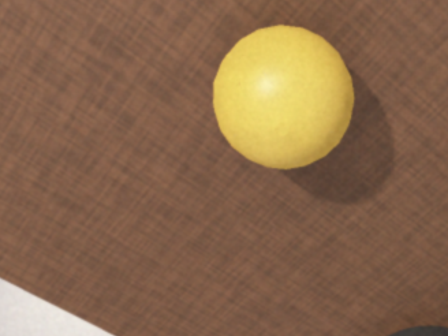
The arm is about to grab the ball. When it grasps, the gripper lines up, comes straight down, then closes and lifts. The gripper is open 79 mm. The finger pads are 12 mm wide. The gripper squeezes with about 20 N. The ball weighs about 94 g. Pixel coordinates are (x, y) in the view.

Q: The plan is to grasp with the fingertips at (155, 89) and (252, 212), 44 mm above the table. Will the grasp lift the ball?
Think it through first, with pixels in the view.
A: Way in: clear.
Between the pads: nothing. They close 7 mm to the side of it.
Answer: No.
